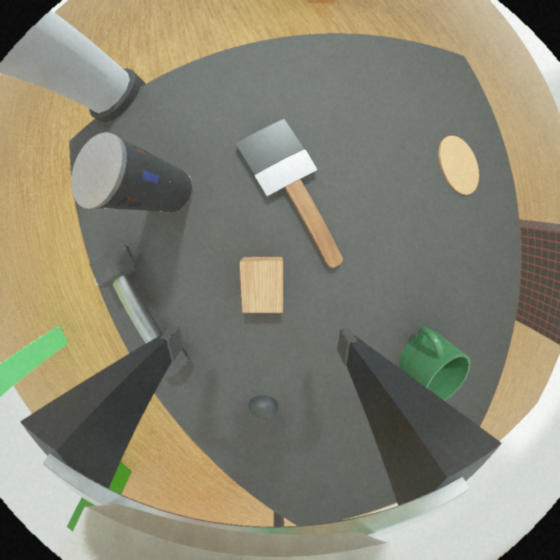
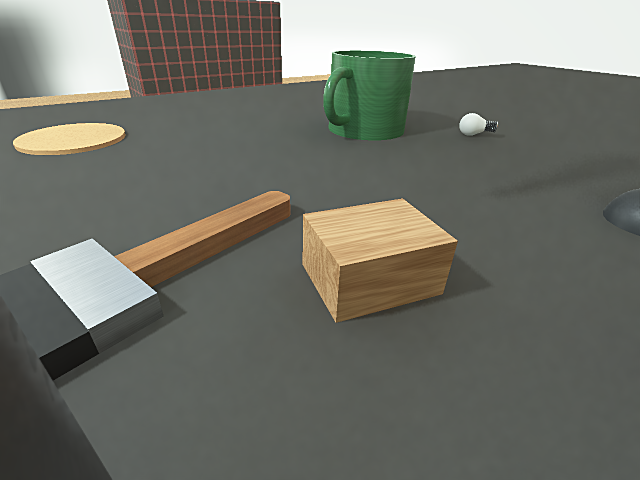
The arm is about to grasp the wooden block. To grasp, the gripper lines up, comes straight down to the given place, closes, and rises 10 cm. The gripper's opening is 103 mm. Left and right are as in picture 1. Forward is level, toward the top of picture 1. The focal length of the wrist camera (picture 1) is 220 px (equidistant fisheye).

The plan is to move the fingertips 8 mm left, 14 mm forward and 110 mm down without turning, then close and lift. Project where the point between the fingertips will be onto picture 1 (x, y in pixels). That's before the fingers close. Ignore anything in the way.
(257, 278)

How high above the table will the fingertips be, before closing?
16 mm

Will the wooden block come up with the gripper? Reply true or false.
true

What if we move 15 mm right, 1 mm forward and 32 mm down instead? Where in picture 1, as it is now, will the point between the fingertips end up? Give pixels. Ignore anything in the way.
(280, 318)

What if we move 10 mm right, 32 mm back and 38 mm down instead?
(274, 351)

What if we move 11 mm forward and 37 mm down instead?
(260, 303)

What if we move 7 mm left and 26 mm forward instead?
(244, 302)

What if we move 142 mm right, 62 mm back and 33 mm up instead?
(441, 411)

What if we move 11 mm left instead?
(239, 340)

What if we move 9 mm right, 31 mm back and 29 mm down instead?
(273, 356)
